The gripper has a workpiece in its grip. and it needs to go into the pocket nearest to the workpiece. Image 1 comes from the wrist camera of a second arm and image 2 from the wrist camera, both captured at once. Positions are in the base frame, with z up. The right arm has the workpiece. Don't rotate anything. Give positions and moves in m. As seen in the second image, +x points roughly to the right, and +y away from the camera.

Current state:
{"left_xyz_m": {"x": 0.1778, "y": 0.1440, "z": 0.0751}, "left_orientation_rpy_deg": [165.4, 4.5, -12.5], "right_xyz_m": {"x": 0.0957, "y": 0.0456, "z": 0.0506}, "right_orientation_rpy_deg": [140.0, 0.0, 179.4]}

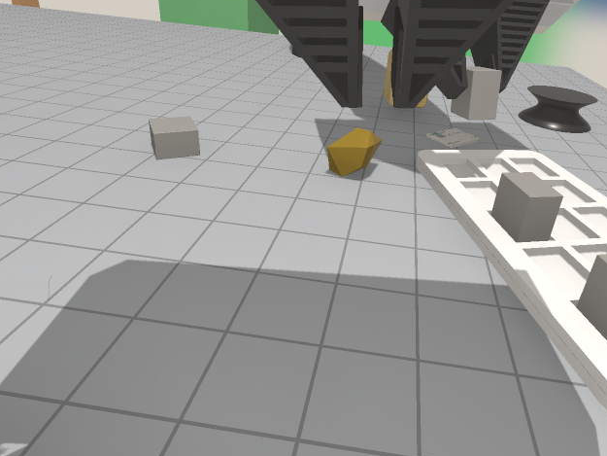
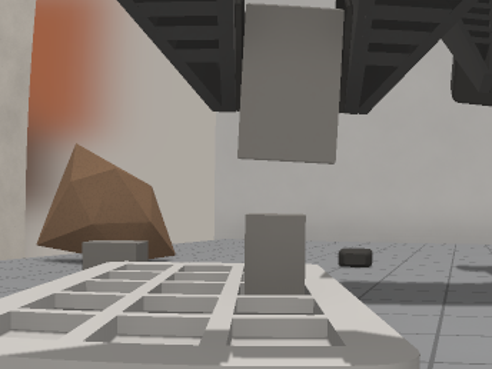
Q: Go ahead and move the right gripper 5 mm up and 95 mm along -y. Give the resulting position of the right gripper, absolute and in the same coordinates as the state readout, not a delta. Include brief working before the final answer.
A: Now at {"x": 0.0957, "y": 0.0456, "z": 0.0506}
Move by {"x": 0.0000, "y": -0.0950, "z": 0.0050}
x: 0.0957 + 0.0000 = 0.0957
y: 0.0456 - 0.0950 = -0.0494
z: 0.0506 + 0.0050 = 0.0556
So: {"x": 0.0957, "y": -0.0494, "z": 0.0556}
